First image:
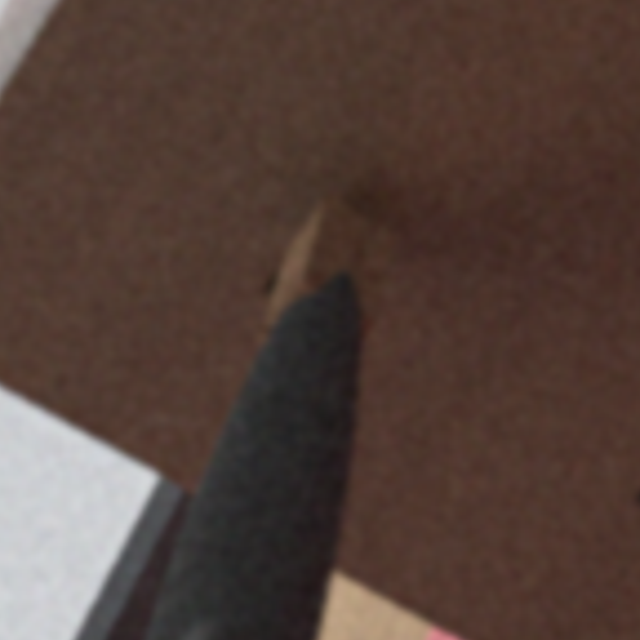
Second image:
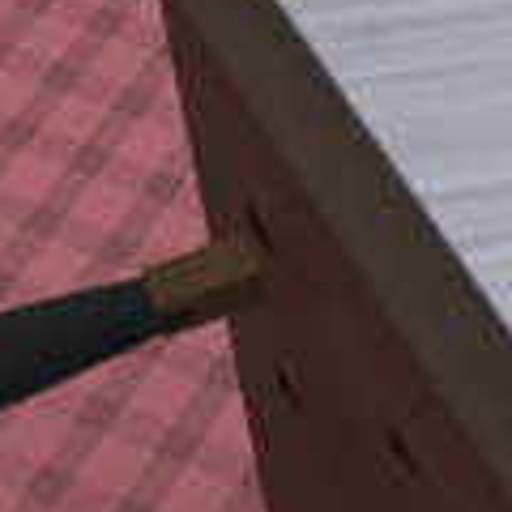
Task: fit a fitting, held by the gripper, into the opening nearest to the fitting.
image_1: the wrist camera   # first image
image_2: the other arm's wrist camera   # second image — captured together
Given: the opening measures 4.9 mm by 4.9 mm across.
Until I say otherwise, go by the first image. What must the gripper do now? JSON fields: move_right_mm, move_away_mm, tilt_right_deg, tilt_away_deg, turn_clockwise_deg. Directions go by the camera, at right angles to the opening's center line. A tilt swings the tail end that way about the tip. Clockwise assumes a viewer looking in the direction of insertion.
{"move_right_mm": -0.3, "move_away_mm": 3.3, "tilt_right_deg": 2, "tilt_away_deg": -5, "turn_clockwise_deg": 0}
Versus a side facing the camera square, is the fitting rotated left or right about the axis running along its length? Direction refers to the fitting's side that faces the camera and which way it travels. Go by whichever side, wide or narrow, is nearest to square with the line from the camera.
right
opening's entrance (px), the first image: (328, 279)
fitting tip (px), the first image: (342, 241)
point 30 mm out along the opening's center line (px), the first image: (258, 596)
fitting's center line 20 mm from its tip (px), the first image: (280, 467)
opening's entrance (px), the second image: (260, 236)
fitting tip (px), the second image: (255, 267)
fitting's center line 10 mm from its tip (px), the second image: (136, 310)
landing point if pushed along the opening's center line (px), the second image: (276, 257)
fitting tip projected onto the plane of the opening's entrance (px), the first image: (346, 225)
